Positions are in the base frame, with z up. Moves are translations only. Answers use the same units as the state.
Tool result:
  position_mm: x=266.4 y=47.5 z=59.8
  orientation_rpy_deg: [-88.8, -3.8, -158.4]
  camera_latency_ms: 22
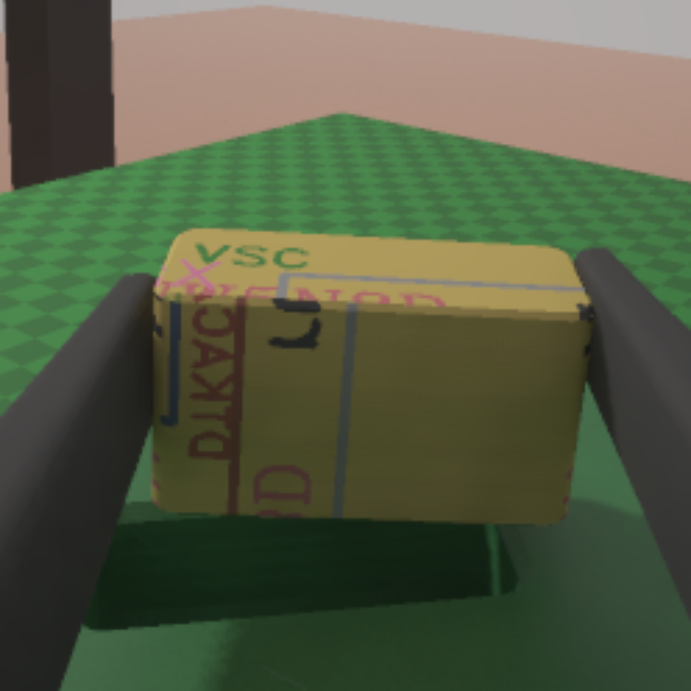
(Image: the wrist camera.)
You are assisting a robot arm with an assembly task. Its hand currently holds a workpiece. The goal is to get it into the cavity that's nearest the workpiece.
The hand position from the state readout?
x=266.4 y=47.5 z=59.8
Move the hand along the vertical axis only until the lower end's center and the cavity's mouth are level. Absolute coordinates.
x=266.4 y=47.5 z=51.7
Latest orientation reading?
[-88.8, -3.8, -158.4]
